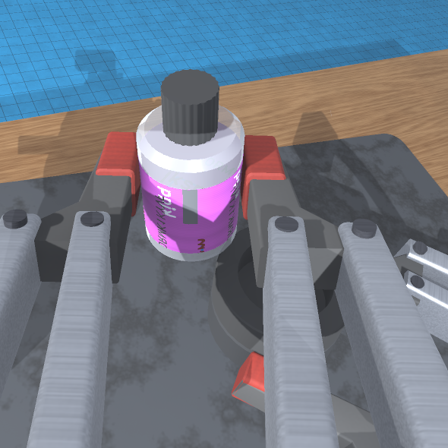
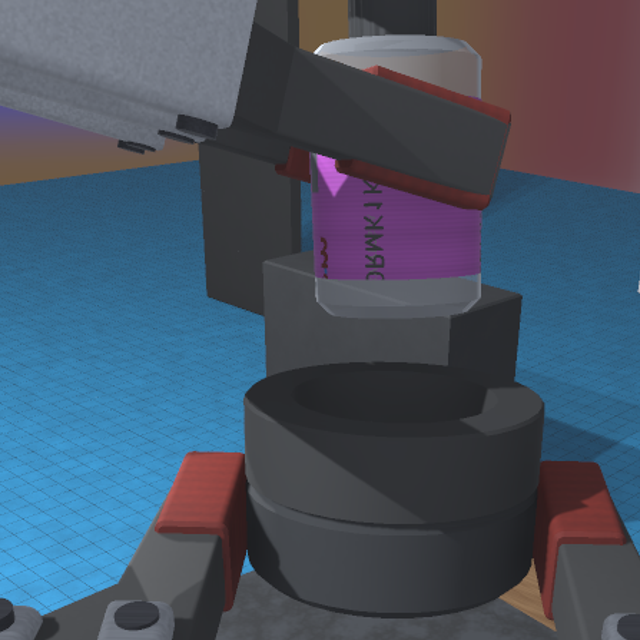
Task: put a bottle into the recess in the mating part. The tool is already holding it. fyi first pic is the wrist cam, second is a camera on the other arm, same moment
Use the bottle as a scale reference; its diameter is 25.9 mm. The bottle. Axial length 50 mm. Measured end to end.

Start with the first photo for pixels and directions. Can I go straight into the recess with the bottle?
No. Swing the bottle's tail end 4.6° right and 2.5° farther from the camera, pivoting on its leading end. Move the bottle 29.2 mm right and 3.8 mm closer to the camera. Then guide it straight in.
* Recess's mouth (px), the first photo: [285, 276]
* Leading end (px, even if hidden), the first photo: [191, 228]
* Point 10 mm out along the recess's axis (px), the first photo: [293, 254]
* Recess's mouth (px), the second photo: [394, 394]
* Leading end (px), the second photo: [398, 311]
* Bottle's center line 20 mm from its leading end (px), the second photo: [395, 178]
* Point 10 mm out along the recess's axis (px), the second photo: [396, 319]
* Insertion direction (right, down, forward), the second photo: [-0.03, 0.93, 0.36]
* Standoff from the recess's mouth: 5.9 mm
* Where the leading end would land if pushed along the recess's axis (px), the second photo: [397, 348]
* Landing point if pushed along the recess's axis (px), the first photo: [189, 240]
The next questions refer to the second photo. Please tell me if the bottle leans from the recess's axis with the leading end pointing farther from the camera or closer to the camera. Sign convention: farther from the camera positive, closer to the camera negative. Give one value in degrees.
-4.3
